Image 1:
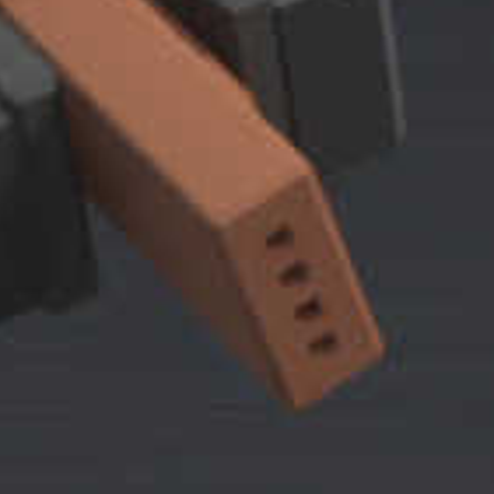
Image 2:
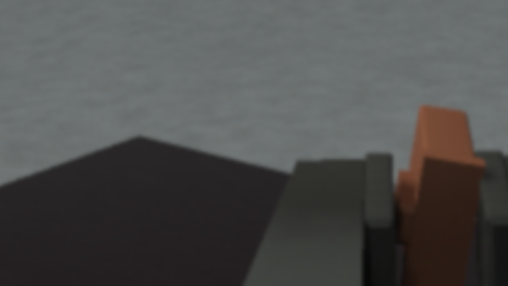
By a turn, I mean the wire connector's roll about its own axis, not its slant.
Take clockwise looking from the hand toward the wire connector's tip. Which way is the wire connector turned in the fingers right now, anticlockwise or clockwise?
Clockwise

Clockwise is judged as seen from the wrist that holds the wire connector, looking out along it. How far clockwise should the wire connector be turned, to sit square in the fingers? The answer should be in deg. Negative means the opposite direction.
-11.2

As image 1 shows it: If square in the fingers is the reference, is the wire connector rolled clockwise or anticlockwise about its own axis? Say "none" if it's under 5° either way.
Anticlockwise

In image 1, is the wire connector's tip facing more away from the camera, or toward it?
Toward
